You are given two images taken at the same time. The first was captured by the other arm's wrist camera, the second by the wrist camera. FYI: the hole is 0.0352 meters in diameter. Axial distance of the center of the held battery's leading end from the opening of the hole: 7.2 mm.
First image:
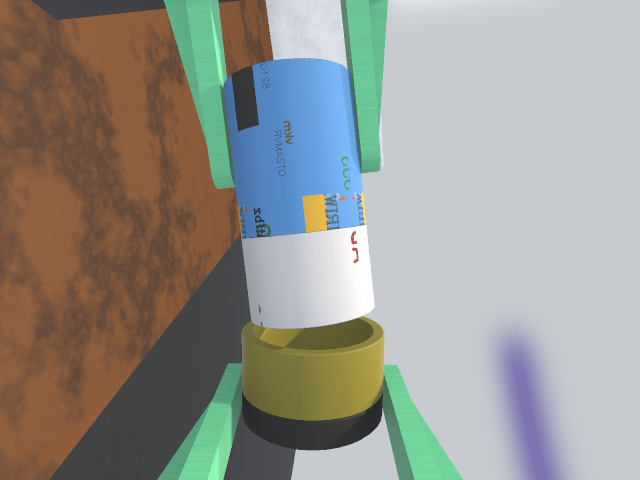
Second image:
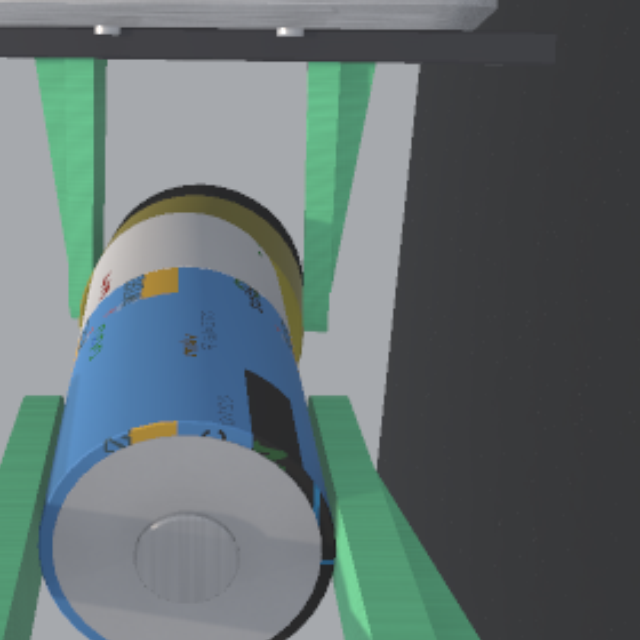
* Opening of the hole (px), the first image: [313, 327]
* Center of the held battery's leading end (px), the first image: [313, 312]
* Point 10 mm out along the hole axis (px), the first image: [313, 294]
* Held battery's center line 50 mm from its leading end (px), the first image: [292, 124]
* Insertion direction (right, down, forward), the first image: [-0.01, 0.99, 0.10]
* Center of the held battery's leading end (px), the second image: [184, 300]
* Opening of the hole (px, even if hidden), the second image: [189, 331]
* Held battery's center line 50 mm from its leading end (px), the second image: [186, 488]
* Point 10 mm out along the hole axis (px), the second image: [182, 356]
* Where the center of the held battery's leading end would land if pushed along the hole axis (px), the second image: [189, 284]
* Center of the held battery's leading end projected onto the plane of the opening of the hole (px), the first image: [312, 338]

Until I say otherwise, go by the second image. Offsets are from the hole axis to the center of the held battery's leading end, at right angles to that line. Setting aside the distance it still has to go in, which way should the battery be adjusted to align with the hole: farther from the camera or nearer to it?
Farther

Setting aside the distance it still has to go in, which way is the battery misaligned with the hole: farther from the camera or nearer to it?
Nearer

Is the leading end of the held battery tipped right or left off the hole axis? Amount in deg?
Left, 8°

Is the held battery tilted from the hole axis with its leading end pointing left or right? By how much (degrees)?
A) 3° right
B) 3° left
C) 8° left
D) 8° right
C

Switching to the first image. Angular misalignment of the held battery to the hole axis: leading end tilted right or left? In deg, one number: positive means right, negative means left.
+7

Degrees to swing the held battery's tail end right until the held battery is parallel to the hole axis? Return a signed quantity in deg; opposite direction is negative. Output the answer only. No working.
+7

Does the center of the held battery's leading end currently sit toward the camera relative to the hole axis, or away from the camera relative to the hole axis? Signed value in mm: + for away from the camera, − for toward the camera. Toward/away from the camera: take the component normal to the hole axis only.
-9.1

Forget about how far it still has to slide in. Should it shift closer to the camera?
No
